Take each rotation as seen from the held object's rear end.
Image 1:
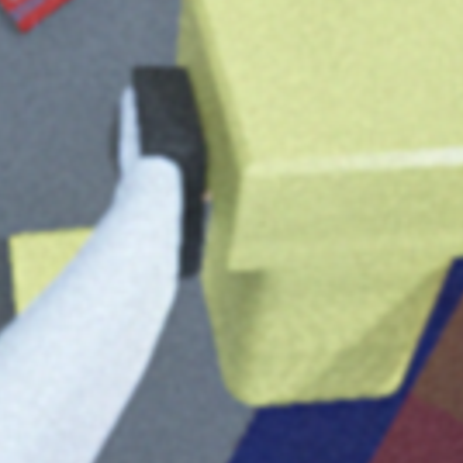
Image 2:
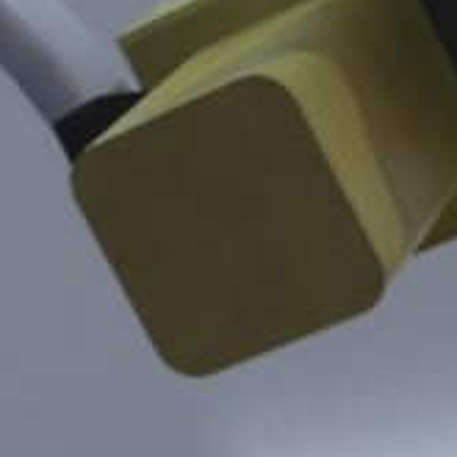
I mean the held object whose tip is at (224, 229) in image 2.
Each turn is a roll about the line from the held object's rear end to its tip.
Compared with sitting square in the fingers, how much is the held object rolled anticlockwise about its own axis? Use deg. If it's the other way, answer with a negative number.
+4.8

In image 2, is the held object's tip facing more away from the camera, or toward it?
toward
